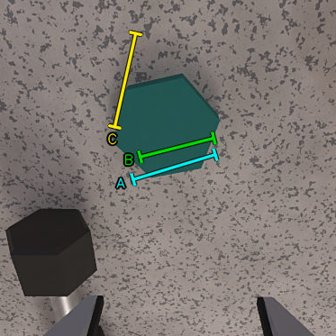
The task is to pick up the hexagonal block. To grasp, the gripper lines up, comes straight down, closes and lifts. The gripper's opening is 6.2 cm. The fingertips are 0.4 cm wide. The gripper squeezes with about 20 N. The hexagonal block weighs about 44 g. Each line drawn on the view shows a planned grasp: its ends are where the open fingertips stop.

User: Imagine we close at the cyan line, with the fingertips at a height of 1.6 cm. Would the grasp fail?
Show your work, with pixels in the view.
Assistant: Open fingertips: (133, 179) and (215, 154)
Way in: clear.
Between the pads: nothing. They close 0.3 cm short of it.
Answer: Yes
